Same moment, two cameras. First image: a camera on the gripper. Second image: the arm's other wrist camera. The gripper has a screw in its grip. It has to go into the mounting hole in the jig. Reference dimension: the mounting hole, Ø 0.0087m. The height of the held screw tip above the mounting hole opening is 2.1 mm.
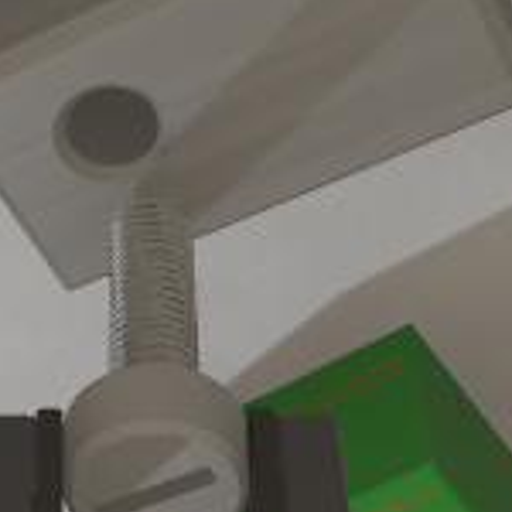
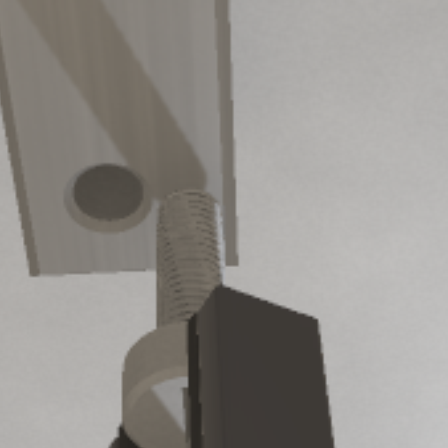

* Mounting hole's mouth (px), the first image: (112, 134)
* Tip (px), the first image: (151, 229)
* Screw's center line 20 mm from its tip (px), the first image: (153, 373)
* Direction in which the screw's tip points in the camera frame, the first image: [0.02, -0.71, 0.71]
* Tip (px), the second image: (189, 212)
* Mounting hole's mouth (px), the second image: (108, 199)
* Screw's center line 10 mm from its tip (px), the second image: (190, 267)
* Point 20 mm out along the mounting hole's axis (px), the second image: (103, 310)
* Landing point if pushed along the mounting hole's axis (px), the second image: (189, 201)
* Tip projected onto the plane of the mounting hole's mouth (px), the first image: (151, 215)
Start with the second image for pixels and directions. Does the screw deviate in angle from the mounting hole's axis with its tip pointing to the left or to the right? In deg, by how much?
0 deg
